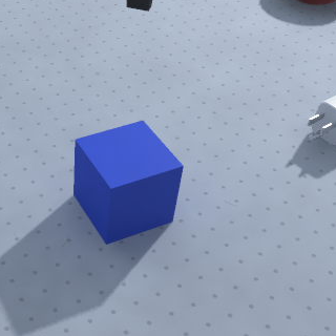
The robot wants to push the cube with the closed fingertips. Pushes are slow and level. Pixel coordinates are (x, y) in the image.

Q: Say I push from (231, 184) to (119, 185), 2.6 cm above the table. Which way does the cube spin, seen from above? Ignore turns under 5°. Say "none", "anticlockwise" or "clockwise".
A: clockwise
